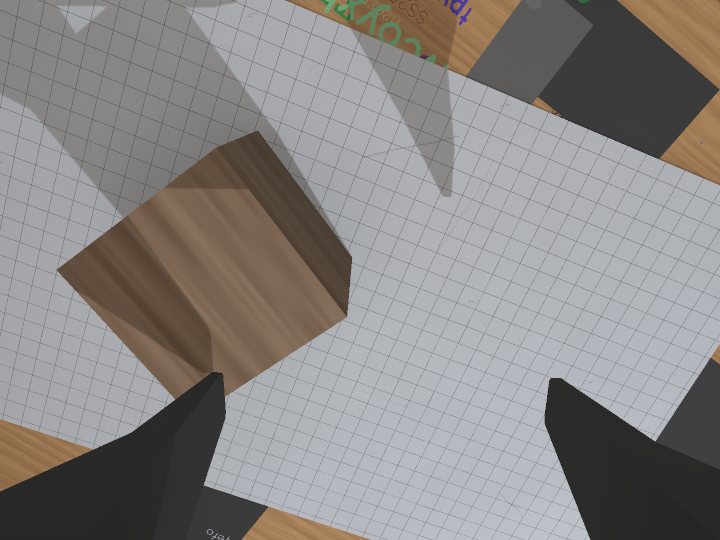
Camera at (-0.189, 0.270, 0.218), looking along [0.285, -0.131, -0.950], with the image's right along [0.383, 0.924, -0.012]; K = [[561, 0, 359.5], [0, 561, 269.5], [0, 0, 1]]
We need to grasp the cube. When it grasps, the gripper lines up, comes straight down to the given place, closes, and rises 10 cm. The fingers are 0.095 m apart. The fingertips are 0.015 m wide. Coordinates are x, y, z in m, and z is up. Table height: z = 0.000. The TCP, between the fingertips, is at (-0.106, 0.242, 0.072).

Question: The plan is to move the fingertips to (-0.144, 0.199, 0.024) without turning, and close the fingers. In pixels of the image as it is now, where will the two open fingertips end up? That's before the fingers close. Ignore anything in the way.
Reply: (104, 280) and (363, 284)

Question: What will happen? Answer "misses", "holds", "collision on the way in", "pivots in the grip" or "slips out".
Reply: holds
